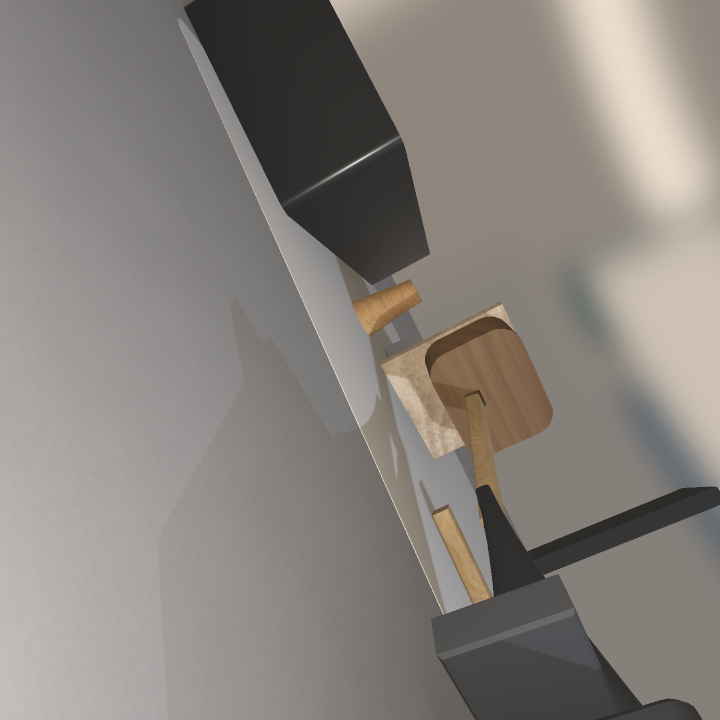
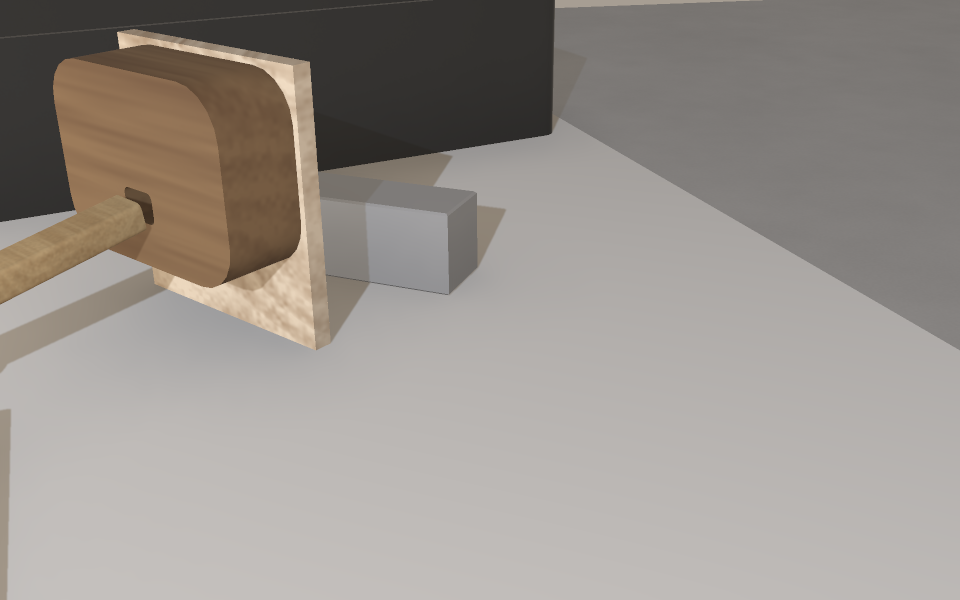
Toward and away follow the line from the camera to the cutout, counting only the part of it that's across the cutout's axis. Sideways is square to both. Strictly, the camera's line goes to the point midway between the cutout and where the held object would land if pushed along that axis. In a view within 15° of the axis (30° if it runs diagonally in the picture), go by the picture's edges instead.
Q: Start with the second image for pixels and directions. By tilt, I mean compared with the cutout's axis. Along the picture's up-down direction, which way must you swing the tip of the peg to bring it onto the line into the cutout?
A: Downward
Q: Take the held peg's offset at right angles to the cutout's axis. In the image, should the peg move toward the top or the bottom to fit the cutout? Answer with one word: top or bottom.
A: top
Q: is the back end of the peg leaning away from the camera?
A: yes
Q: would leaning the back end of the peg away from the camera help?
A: no
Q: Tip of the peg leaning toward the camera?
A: Yes
